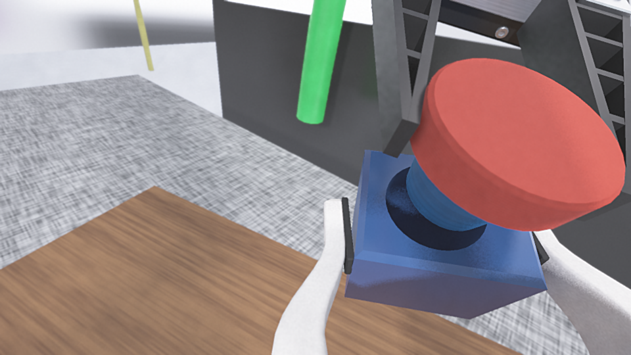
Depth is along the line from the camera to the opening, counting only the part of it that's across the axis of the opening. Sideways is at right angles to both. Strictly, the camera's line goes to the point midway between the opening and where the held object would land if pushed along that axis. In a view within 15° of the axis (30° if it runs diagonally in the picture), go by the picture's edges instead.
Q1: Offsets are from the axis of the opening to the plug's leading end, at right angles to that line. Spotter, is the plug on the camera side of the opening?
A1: No
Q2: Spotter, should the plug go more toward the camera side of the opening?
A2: Yes
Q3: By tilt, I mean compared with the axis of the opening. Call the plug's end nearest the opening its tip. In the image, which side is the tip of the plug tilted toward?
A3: Left
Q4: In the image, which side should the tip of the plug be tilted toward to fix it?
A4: Right
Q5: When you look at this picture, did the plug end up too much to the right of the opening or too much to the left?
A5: right
